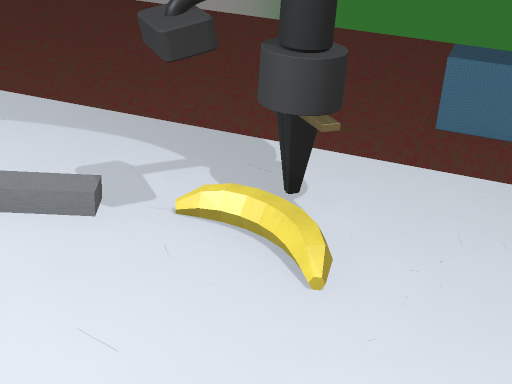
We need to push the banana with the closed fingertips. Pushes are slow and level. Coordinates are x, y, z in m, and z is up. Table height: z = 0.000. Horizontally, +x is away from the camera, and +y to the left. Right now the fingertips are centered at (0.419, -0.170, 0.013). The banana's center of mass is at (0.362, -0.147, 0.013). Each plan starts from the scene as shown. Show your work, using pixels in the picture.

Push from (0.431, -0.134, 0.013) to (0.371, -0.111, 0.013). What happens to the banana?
Center of mass: (265, 221)
Path: (248, 183) to (217, 213)
Looking along the push, its line passes 0.038 m right of the center of mass.
Pushing on the right turns it counterclockwise.
Answer: It slides, and turns counterclockwise by about 25° (seen from above).

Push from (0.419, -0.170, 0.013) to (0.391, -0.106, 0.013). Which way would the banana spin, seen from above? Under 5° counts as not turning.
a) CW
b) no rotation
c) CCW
Center of mass: (265, 221)
Path: (291, 192) to (213, 202)
Looking along the push, its line passes 0.044 m right of the center of mass.
Pushing on the right turns it counterclockwise.
Answer: c
